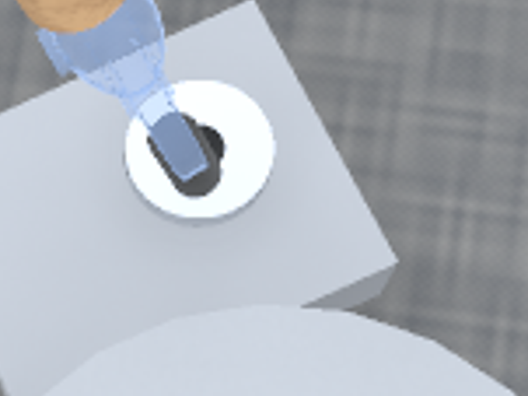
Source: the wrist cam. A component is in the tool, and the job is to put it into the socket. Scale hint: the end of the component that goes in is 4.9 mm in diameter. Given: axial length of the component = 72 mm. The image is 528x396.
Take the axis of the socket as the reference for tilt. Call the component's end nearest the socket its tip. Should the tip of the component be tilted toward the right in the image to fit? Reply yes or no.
no
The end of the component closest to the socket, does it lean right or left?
It leans right.
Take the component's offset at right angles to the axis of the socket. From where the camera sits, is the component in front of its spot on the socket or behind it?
in front
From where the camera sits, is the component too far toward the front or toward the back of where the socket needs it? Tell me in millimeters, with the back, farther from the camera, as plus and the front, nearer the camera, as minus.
-8 mm
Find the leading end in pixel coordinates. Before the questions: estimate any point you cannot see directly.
(197, 175)
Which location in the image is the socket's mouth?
(199, 148)
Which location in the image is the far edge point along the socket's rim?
(202, 124)
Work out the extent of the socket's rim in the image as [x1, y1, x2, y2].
[173, 124, 225, 172]
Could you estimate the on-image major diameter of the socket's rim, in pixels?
52 px
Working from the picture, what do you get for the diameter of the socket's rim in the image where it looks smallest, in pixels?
48 px
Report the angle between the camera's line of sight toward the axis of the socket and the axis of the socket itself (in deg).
21.7°
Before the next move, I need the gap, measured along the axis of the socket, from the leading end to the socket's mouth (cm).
1.2 cm
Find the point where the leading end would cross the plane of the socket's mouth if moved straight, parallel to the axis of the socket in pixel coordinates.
(191, 217)
